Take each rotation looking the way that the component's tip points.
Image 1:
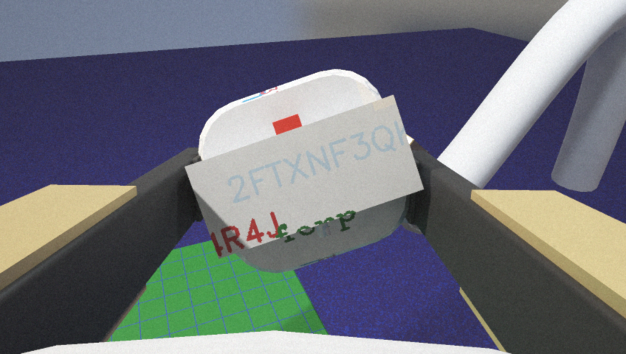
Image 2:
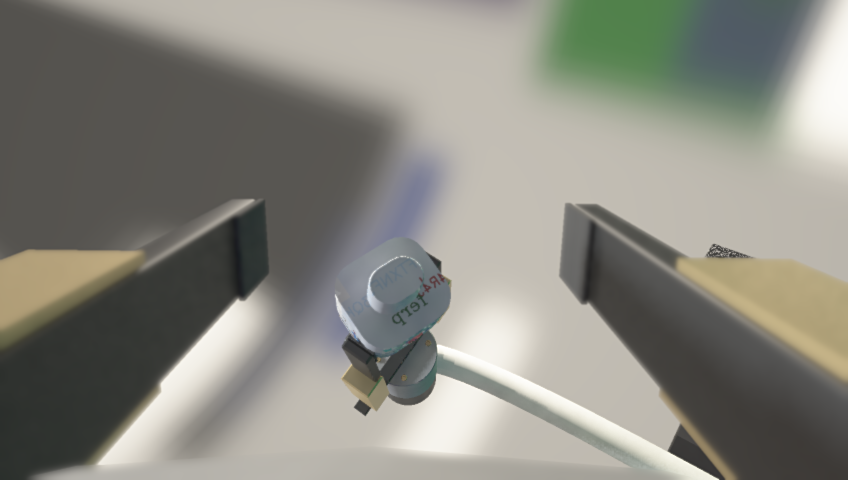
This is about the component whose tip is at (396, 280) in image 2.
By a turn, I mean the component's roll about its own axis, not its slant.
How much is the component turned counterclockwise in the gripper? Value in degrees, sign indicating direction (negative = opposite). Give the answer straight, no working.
19.7
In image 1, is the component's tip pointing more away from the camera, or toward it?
Away
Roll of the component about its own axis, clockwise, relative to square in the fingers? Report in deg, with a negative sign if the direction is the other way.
-19.7
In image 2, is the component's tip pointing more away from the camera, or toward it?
Toward
